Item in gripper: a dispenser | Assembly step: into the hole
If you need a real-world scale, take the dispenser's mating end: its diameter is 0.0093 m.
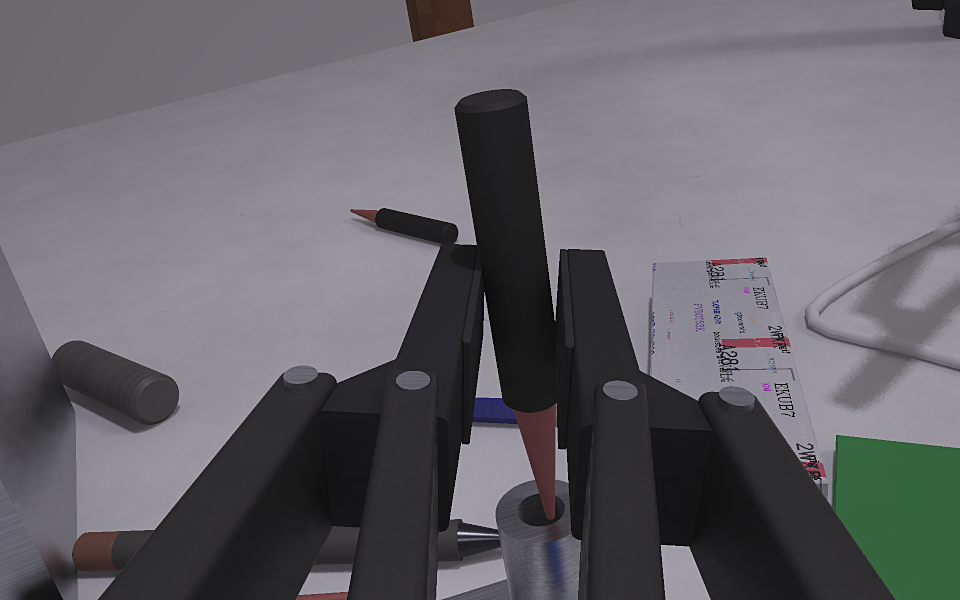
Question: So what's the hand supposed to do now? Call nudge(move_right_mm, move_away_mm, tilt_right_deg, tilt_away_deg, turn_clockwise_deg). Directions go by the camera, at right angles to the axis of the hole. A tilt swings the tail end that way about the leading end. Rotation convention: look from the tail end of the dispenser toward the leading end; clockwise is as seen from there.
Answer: nudge(-1.9, 2.9, 0, 0, 0)
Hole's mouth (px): [541, 509]
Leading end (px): [550, 516]
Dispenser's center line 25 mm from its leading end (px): [537, 424]
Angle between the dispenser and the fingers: 90°

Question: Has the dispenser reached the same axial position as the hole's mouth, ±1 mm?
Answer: Yes
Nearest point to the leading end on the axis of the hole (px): [541, 508]
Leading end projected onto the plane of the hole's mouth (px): [550, 517]
